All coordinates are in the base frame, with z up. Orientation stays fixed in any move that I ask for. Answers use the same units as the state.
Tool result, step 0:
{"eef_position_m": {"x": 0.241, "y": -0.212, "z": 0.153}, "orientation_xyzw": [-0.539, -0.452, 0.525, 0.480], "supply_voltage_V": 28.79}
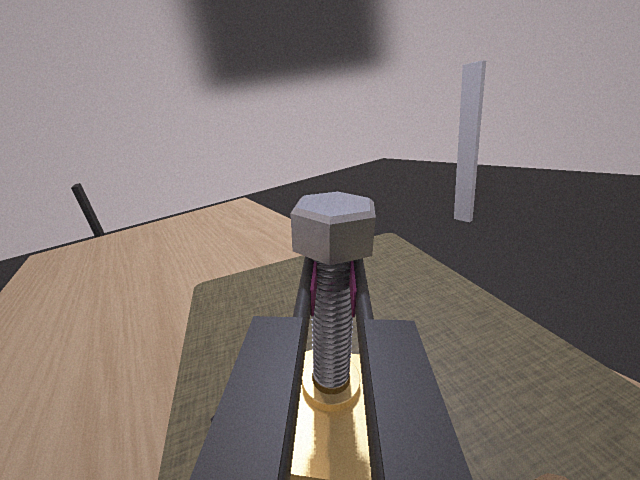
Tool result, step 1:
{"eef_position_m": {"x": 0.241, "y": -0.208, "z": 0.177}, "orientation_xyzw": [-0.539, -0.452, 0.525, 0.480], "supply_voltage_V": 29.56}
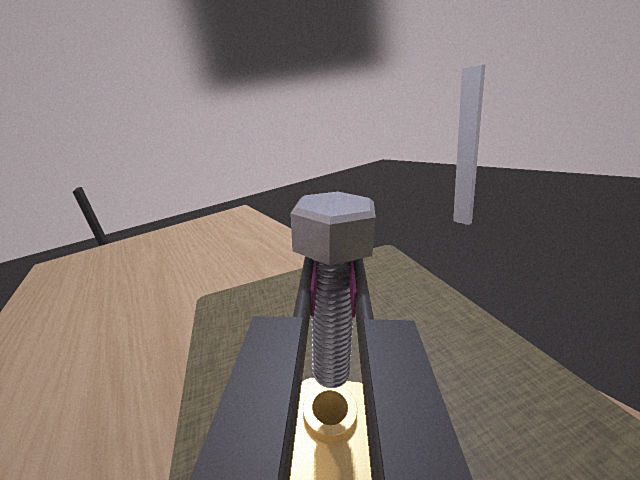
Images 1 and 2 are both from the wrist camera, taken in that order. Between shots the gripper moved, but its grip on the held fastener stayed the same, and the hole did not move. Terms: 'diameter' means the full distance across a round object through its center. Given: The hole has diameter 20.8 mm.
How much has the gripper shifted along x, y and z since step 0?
{"x": 0.000, "y": 0.004, "z": 0.024}

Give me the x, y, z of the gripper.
{"x": 0.241, "y": -0.208, "z": 0.177}
